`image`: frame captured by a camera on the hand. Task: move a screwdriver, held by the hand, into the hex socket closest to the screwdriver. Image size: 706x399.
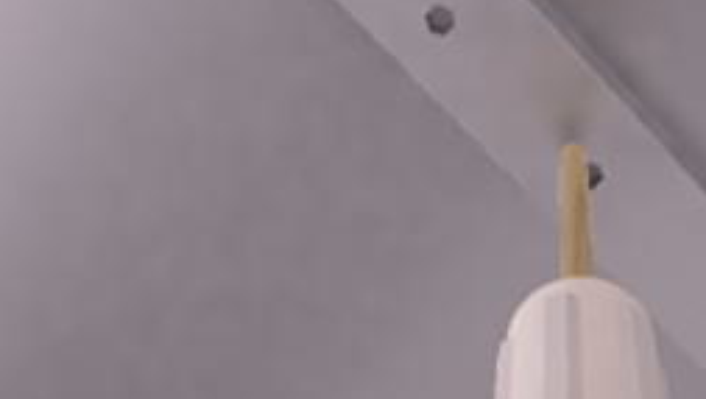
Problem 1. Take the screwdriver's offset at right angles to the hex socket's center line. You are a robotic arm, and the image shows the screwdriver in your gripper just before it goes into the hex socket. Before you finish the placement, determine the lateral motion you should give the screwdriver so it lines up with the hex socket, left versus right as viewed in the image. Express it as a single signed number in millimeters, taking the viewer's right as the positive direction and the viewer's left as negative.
+2.8 mm

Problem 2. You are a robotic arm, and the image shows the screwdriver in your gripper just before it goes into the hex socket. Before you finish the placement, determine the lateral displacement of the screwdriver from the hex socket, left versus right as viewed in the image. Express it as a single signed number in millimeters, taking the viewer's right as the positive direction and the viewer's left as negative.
-2.8 mm

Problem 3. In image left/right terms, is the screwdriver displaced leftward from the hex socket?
Yes

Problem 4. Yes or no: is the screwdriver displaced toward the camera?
Yes

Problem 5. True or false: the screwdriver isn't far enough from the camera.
True

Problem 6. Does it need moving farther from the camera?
Yes.
